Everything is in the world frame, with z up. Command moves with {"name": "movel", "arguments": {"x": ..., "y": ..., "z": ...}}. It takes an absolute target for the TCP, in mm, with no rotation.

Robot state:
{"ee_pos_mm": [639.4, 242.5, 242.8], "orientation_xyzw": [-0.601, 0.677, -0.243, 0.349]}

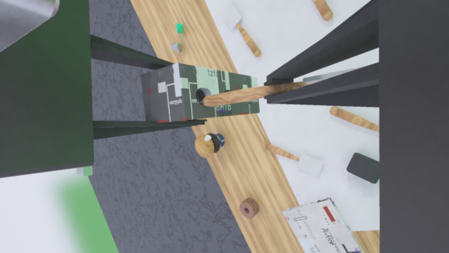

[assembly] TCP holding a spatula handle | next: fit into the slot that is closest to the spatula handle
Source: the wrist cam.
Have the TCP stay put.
{"name": "movel", "arguments": {"x": 639.4, "y": 242.5, "z": 242.8}}
